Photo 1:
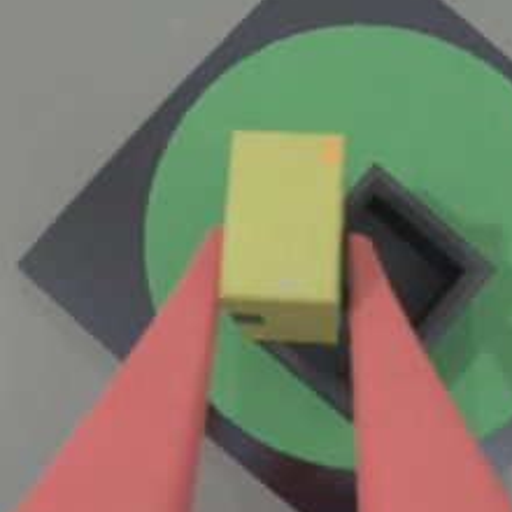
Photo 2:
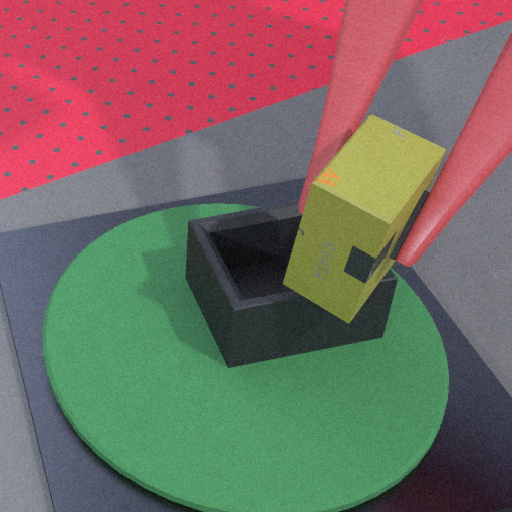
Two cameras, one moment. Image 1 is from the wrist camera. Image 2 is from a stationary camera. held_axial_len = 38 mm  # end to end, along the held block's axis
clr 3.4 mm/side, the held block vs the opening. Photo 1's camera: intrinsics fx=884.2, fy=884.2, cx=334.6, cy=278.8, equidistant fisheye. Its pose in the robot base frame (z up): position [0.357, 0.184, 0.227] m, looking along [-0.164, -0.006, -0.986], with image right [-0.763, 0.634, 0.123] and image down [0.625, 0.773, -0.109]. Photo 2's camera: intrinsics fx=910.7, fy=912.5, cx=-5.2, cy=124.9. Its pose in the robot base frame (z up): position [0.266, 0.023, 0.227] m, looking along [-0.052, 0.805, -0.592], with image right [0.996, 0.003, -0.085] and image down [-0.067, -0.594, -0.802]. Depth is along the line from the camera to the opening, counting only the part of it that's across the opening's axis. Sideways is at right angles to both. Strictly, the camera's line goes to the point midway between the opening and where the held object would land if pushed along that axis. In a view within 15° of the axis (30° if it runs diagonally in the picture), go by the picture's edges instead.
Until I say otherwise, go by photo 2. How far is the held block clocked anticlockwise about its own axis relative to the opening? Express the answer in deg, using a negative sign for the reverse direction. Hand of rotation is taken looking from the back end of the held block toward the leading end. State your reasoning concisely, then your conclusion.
Across its leading end, its midline runs from (312, 251) to (373, 286)
Matched to the opening, that would run from (327, 242) to (357, 296)
So it's rolled about 37° anticlockwise
Final answer: 37

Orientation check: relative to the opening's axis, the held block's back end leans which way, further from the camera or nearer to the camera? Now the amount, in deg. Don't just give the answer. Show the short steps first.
If it were straight, the held block would be seen about 46° from end-on
It's seen about 38° from end-on
Its back end leans 46 - 38 = 8° nearer to the camera, so its leading end points further from the camera
Final answer: Nearer, 8 degrees

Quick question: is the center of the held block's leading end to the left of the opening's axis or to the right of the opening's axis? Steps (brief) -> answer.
Leading end at (342, 269), opening at (287, 247)
Gap along the axis ≈ 3.6 mm
Pushed straight in, it lands at (340, 279)
Its miss has a component of 56.8 px to the right
Scale that way ≈ 4.33 px/mm
Offset = 56.8 / 4.33 = 13.1 mm
Final answer: Right

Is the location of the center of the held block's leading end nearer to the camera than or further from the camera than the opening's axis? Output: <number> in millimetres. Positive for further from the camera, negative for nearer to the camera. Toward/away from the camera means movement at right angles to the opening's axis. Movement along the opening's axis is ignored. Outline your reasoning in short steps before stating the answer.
Leading end at (342, 269), opening at (287, 247)
Gap along the axis ≈ 3.6 mm
Pushed straight in, it lands at (340, 279)
Its miss has a component of 21.4 px nearer to the camera
Scale that way ≈ 2.83 px/mm
Offset = 21.4 / 2.83 = 7.6 mm
Final answer: -7.6

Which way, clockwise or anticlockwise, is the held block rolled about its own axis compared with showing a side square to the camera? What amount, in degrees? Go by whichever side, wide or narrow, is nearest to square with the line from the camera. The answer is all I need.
Clockwise, 13 degrees

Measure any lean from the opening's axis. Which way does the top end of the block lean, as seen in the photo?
Right

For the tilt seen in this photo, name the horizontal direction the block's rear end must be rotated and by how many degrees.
Left, 5°
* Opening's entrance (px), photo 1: (370, 292)
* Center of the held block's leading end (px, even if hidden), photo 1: (295, 273)
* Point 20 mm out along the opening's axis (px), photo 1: (389, 281)
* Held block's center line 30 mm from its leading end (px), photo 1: (286, 228)
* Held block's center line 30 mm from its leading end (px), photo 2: (371, 188)
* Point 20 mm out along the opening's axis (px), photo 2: (296, 186)
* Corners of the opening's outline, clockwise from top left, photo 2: (208, 227), (327, 205), (372, 268), (244, 293)
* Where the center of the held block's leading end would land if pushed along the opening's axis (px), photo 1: (293, 275)
